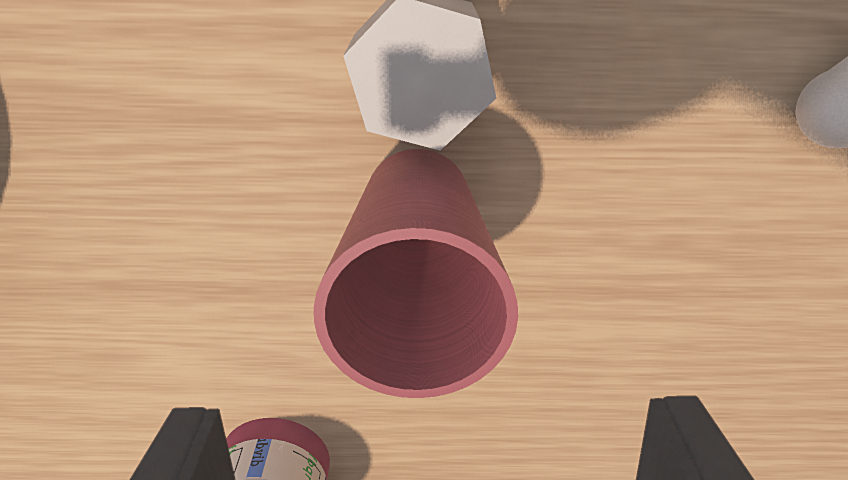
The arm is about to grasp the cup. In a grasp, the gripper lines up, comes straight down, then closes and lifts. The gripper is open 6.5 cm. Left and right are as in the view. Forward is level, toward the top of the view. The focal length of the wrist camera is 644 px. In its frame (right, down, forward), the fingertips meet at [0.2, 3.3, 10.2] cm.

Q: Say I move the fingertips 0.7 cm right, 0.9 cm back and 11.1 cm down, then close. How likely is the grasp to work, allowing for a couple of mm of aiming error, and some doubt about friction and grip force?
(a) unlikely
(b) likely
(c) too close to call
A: a
